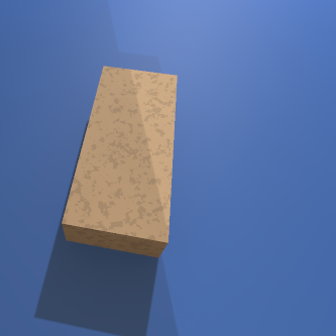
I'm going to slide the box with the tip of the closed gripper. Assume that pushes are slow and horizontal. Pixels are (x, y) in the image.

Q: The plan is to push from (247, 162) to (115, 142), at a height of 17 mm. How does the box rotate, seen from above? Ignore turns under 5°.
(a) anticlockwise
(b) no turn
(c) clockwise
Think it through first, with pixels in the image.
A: In the image, it goes mostly left.
The center of mass is at (127, 149). Projected to the push's height, it's at (128, 144).
The push's line passes through the center of mass.
Pushing left, through the center of mass, slides it with almost no turn.
Answer: b
